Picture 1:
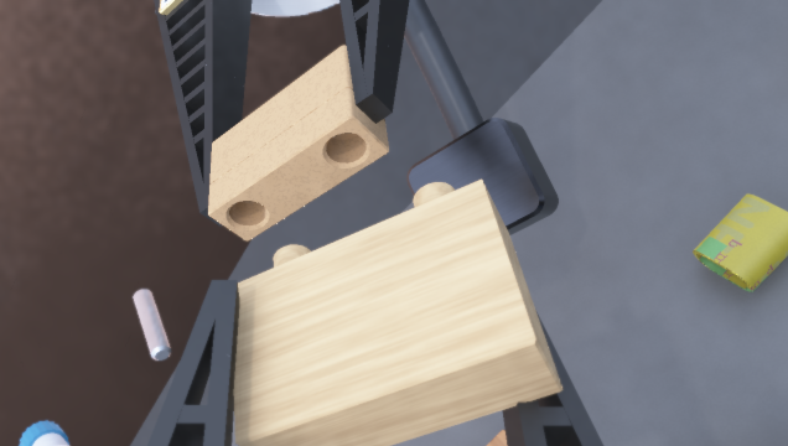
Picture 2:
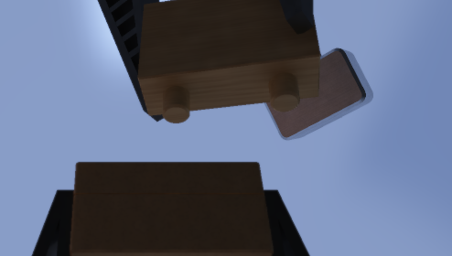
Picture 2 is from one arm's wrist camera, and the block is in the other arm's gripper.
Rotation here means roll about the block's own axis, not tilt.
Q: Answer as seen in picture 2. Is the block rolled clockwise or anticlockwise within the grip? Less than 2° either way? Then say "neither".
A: Clockwise

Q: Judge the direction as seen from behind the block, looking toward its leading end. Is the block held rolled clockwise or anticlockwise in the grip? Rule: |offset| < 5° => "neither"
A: Anticlockwise

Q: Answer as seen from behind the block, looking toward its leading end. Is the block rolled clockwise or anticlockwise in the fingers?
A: Anticlockwise

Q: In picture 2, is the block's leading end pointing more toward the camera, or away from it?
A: Toward

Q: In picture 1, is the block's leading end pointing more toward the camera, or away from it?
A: Away
